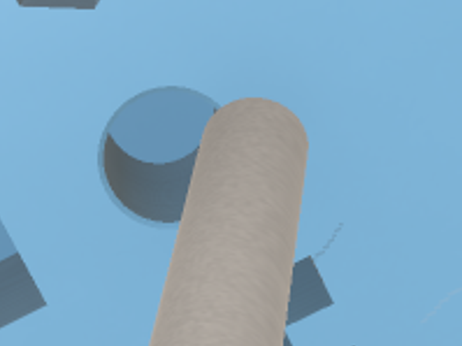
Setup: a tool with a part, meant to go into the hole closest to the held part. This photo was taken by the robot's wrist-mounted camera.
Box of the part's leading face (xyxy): [201, 97, 308, 192]

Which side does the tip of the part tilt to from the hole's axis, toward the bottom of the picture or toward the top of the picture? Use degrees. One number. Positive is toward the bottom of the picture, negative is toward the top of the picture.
-18

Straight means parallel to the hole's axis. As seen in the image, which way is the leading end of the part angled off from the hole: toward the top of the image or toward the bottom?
top
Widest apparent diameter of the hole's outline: 134 px
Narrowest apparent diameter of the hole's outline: 130 px
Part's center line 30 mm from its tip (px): (219, 327)
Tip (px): (254, 146)

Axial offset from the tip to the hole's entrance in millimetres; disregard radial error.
Hard to tell from nearly end-on: roughly 0 to 13 mm. A look from the side would help.
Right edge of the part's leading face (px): (308, 150)

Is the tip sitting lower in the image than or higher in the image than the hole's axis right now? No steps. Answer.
Higher
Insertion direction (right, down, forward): [0.03, -0.31, 0.95]

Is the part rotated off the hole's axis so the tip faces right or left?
Right

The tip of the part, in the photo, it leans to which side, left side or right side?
right
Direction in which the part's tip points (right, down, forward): [0.19, -0.58, 0.79]

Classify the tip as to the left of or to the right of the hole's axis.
Right

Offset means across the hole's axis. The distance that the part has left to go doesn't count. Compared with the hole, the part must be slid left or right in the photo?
Left
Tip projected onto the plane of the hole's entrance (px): (249, 135)
